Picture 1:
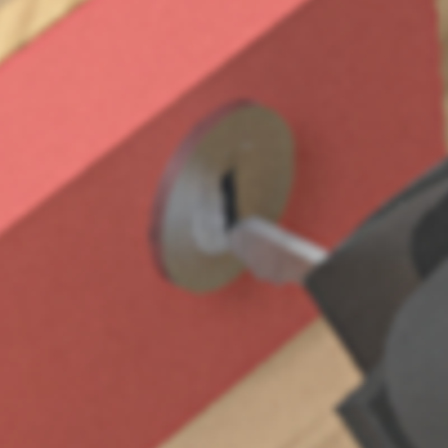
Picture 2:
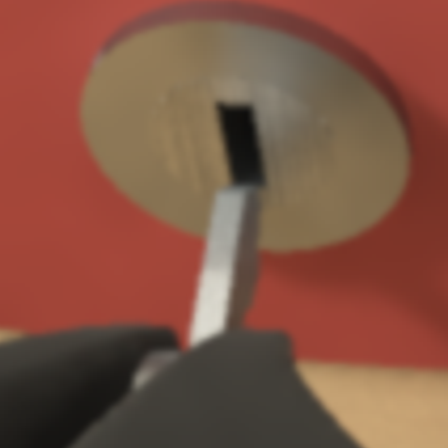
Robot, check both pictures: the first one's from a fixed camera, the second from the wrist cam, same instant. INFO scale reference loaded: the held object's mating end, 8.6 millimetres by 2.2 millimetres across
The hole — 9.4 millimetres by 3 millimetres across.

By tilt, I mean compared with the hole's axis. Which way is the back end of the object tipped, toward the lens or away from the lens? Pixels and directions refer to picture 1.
Away from the lens
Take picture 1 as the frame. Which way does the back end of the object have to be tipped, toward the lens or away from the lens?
Toward the lens
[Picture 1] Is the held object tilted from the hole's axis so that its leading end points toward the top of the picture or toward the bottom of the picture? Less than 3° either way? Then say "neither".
neither
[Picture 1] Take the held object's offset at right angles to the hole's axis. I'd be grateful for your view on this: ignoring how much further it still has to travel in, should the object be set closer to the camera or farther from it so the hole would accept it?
closer
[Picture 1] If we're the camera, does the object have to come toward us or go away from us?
toward us
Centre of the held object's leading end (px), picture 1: [232, 236]
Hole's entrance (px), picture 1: [229, 200]
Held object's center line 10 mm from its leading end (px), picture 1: [293, 267]
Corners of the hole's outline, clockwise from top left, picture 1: [218, 177], [233, 165], [239, 222], [224, 234]
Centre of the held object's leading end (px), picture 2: [245, 196]
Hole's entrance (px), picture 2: [242, 145]
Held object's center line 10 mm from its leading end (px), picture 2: [228, 301]
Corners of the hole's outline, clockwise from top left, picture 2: [215, 101], [253, 103], [268, 187], [231, 184]
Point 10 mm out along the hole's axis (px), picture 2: [217, 247]
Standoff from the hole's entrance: 0.3 mm
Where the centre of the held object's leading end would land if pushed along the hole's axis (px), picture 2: [245, 193]
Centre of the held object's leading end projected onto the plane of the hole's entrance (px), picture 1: [230, 235]
